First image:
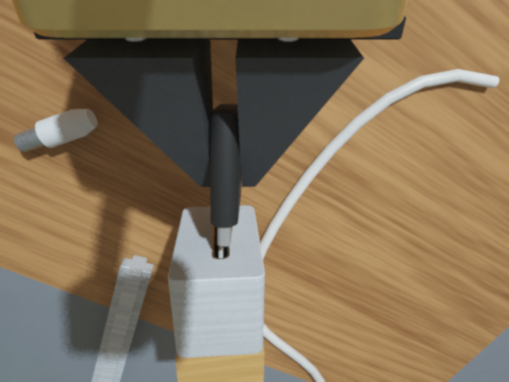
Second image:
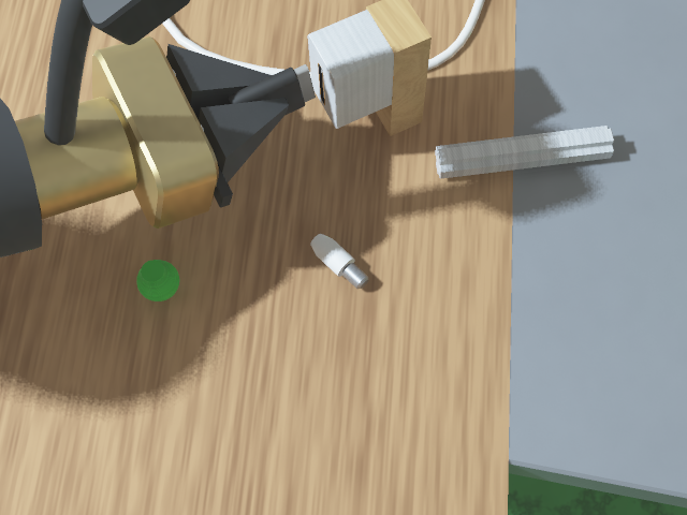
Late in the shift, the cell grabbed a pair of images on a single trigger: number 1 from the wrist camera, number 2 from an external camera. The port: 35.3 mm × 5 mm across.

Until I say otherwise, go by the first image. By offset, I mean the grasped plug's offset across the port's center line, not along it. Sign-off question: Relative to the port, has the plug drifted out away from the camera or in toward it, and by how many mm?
In toward the camera, 4 mm
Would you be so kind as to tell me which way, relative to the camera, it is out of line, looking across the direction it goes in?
Toward the camera
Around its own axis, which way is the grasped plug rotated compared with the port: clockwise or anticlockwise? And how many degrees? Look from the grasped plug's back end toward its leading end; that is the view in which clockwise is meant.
4° clockwise
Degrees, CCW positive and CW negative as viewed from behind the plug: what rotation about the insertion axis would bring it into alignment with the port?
4°
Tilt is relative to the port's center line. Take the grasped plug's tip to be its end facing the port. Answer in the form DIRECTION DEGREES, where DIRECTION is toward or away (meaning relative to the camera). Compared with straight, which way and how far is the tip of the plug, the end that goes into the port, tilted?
toward 6
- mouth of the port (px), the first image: [221, 232]
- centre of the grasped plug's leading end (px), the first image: [227, 225]
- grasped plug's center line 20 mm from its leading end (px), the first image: [227, 175]
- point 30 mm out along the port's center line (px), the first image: [218, 161]
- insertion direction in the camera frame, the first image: [-0.01, 0.91, 0.41]
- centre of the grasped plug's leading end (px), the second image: [311, 81]
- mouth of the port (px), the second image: [321, 84]
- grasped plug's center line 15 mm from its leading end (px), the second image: [285, 92]
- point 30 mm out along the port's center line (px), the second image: [271, 106]
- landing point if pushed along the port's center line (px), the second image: [319, 77]
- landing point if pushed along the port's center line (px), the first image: [227, 236]
